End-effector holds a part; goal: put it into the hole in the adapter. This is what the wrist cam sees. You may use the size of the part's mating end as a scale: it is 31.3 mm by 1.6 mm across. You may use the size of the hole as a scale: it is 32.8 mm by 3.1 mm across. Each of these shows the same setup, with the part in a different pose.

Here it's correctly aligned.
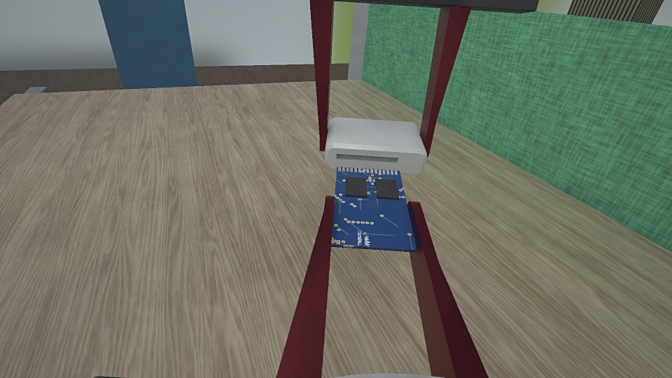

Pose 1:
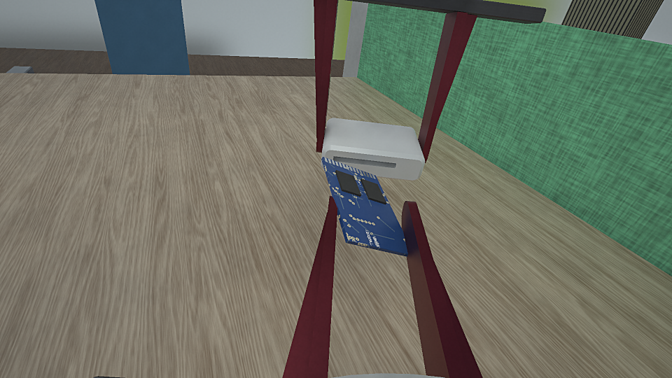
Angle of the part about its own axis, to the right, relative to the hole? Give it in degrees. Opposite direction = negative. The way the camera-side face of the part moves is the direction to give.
23
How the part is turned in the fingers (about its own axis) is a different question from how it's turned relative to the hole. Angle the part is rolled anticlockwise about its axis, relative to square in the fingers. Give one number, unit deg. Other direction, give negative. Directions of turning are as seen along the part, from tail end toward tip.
-26
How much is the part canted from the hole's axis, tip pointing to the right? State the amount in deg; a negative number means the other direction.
-14
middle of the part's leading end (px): (349, 167)
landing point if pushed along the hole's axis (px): (349, 158)
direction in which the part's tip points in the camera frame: [-0.20, -0.62, 0.76]
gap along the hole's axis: 8.1 mm

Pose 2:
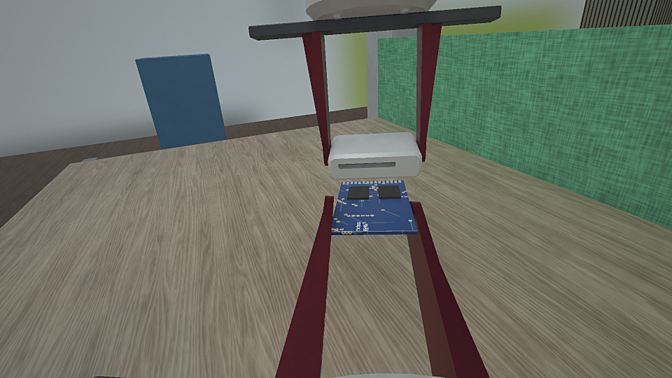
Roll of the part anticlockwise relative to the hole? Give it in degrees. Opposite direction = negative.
0
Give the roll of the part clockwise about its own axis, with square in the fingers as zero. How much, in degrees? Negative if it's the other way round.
-7
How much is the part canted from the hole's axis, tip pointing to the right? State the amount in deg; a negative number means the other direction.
1
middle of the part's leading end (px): (372, 182)
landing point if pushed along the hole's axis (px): (371, 163)
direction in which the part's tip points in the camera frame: [0.10, -0.35, 0.93]
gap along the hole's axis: 23.0 mm
